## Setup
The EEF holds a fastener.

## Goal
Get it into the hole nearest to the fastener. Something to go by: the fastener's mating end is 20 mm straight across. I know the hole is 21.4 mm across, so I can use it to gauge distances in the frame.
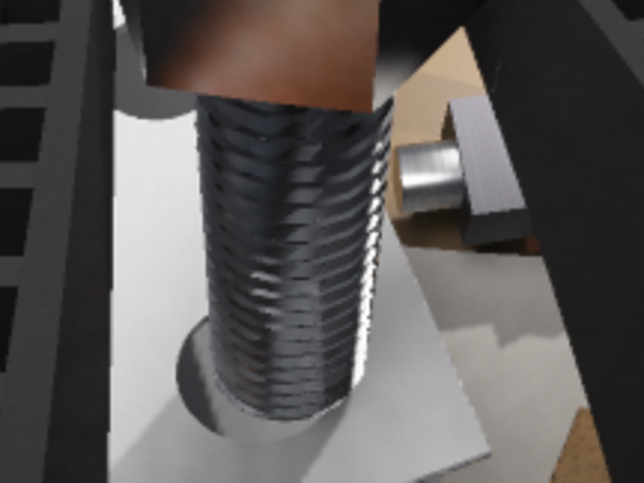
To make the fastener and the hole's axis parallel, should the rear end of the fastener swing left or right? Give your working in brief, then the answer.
Leading end at (288, 360)
50 mm back along its center line: (294, 104)
If it were straight, that would be at (311, 171)
The difference has a component of 20.4 px left
At about 10.52 px/mm, that's 20.4 / 10.52 = 1.9 mm
Its rear end leans asin(1.9 / 50) = 2° that way, so its leading end points right
Final answer: Right
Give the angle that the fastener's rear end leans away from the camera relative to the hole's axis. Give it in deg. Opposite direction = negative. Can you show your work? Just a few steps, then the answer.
If it were straight, the fastener would be seen about 21° from end-on
It's seen about 30° from end-on
Its rear end leans 30 - 21 = 9° away from the camera, so its leading end points towards the camera
Final answer: 9
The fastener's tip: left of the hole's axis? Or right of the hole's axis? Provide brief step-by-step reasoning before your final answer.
Leading end at (288, 360), hole at (259, 368)
Gap along the axis ≈ 1.8 mm
Pushed straight in, it lands at (287, 365)
Its miss has a component of 27.9 px right
Scale that way ≈ 7.77 px/mm
Offset = 27.9 / 7.77 = 3.6 mm
Final answer: Right
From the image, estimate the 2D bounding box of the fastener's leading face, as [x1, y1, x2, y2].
[217, 304, 359, 419]
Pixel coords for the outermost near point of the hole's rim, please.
(249, 442)
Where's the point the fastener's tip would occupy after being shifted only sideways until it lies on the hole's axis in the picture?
(259, 363)
